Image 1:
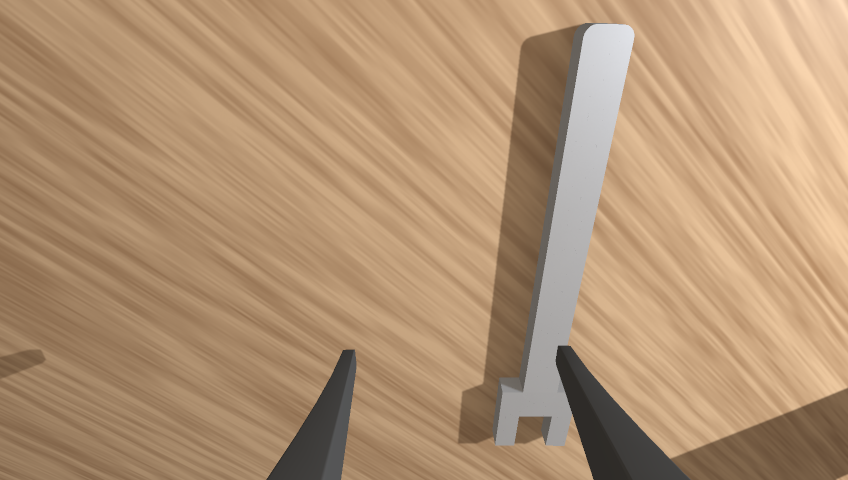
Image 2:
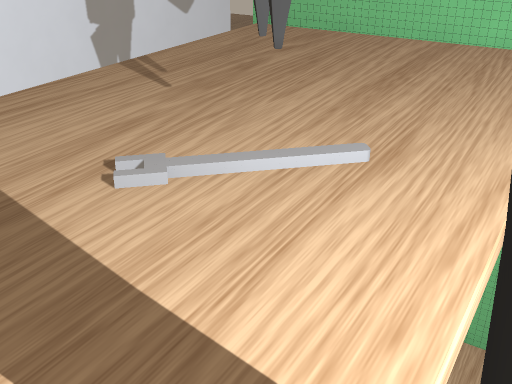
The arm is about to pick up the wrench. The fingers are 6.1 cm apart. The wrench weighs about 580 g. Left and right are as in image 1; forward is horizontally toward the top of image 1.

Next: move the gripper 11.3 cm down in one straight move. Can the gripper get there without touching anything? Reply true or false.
false

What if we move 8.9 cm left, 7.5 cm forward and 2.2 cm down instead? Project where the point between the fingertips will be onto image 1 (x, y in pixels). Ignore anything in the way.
(128, 84)

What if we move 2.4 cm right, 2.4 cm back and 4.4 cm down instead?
(503, 326)

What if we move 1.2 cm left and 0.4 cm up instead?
(417, 365)

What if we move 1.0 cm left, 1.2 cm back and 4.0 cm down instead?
(422, 309)
